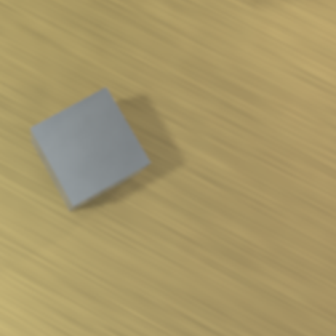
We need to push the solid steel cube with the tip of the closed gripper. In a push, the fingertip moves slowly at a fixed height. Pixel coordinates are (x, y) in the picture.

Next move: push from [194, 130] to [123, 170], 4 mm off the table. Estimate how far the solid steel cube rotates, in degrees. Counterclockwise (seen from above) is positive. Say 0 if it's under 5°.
-26

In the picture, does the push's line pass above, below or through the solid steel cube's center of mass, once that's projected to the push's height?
Below it

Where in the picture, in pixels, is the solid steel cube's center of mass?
[87, 151]

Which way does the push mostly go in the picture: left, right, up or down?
left
